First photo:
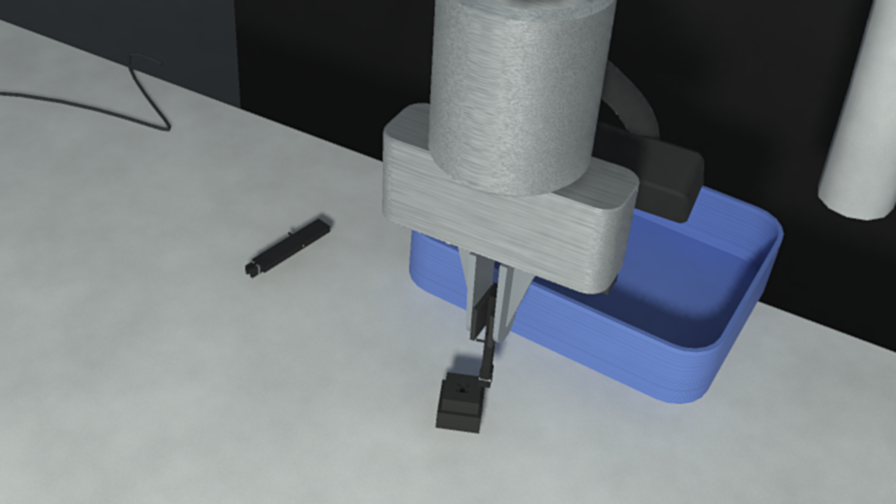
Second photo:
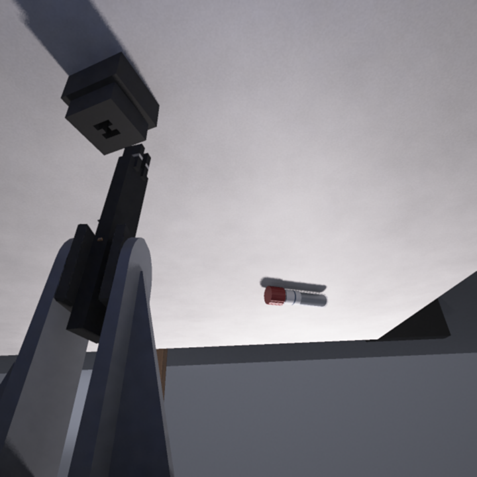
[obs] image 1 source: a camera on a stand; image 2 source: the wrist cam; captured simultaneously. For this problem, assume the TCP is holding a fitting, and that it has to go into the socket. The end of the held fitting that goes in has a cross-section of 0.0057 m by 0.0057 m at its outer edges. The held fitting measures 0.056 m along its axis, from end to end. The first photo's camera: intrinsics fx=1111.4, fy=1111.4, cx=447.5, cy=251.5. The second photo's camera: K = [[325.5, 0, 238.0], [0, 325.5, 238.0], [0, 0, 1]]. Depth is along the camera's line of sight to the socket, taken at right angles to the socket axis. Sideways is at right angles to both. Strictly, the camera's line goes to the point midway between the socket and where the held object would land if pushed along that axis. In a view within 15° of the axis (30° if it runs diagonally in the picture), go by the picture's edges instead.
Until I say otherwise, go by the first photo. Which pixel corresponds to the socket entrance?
(462, 387)

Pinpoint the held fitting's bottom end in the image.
(485, 383)

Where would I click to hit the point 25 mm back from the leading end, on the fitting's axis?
(489, 343)

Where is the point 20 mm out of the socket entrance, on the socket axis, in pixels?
(466, 359)

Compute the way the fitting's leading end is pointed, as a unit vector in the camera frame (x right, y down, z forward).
[-0.06, 0.79, 0.61]

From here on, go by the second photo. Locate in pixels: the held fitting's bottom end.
(138, 152)

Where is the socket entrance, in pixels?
(107, 129)

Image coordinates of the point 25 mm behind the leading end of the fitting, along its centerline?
(121, 217)

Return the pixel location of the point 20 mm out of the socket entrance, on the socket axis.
(95, 177)

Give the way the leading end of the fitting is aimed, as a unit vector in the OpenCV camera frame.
[0.01, -0.83, 0.56]

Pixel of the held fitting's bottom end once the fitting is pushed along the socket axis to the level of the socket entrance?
(142, 129)

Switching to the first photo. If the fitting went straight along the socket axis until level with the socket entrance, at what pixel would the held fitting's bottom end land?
(483, 397)

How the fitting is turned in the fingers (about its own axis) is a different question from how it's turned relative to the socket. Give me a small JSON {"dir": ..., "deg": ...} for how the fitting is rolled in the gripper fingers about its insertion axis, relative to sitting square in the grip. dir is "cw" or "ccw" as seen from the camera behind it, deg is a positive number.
{"dir": "ccw", "deg": 14.9}

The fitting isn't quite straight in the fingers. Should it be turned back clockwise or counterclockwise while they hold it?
It should be turned back clockwise, 14.9 degrees.

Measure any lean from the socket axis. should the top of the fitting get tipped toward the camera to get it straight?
yes

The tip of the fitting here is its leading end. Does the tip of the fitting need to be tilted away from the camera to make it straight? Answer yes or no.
yes

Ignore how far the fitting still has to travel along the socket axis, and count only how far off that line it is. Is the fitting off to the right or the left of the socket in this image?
The right

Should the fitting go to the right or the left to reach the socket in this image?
The left

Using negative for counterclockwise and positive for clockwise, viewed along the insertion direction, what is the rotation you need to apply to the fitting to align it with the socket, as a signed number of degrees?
-6.4°

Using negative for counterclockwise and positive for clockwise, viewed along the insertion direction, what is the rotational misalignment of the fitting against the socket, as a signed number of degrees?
+6.4°

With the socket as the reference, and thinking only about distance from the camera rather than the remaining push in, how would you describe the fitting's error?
Closer to the camera than the target

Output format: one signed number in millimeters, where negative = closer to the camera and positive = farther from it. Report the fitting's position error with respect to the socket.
-4.2

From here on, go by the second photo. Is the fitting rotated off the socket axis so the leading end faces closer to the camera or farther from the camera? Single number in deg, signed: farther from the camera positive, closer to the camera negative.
+2.1

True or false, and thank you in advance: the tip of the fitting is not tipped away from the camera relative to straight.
False
